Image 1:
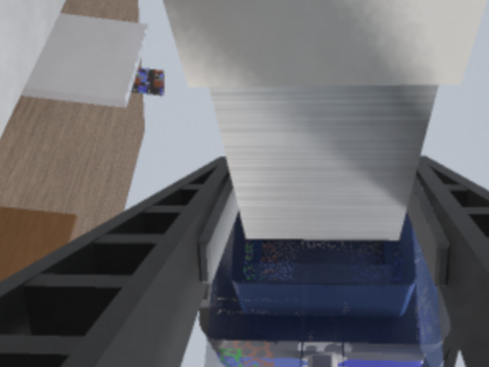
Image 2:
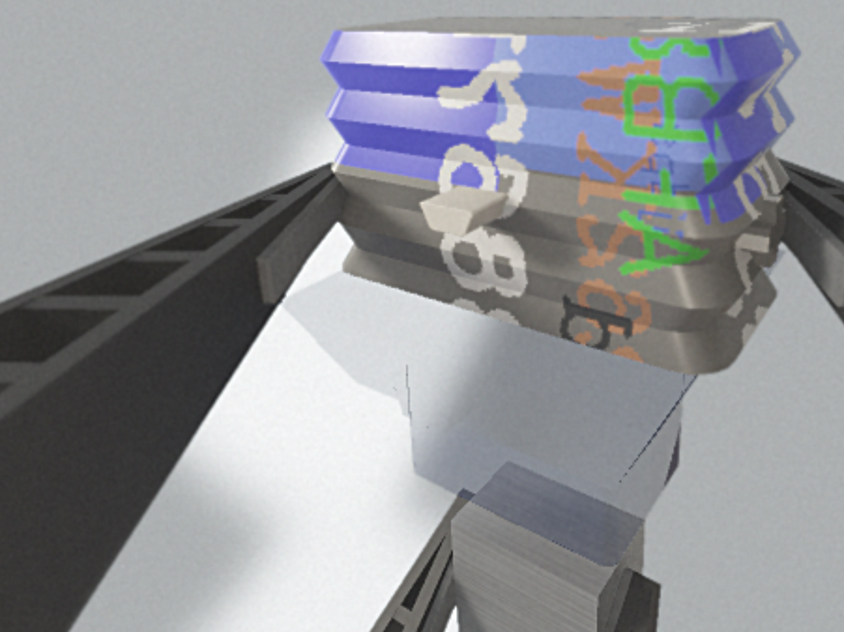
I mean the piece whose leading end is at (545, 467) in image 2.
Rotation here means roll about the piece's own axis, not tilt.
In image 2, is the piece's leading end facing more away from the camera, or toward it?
away
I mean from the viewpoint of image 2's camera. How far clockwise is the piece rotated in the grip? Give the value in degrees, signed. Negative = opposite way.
30
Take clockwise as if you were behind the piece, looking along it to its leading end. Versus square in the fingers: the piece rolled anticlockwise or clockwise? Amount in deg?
30° clockwise
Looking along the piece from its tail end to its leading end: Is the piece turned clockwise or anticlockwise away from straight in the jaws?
clockwise
